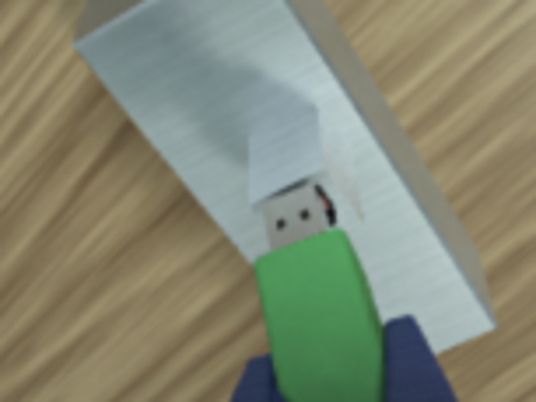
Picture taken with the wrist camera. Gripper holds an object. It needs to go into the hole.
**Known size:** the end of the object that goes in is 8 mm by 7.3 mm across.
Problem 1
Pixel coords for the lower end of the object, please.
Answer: [294, 208]
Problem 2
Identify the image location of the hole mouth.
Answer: [306, 214]
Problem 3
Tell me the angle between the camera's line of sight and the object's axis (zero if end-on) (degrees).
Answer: 44.2
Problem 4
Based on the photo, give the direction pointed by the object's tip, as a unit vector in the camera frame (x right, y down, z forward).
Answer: [-0.21, -0.67, 0.71]
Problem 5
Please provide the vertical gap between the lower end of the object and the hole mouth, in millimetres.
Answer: 2.2
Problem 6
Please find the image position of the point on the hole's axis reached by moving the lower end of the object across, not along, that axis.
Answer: [307, 223]
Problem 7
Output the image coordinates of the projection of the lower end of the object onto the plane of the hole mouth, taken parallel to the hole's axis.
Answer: [294, 199]
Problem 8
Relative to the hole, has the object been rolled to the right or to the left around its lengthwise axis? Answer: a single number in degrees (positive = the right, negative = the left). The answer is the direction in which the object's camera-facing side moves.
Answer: 9.4
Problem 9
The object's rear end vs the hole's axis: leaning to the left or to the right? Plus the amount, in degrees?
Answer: 7.7° right
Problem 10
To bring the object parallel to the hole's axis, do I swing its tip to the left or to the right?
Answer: right
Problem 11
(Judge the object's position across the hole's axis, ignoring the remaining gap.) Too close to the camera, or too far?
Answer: Too close.
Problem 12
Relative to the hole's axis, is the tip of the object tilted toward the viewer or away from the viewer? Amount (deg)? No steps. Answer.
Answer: 6.0° toward
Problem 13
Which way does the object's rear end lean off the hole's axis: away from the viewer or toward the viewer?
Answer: away
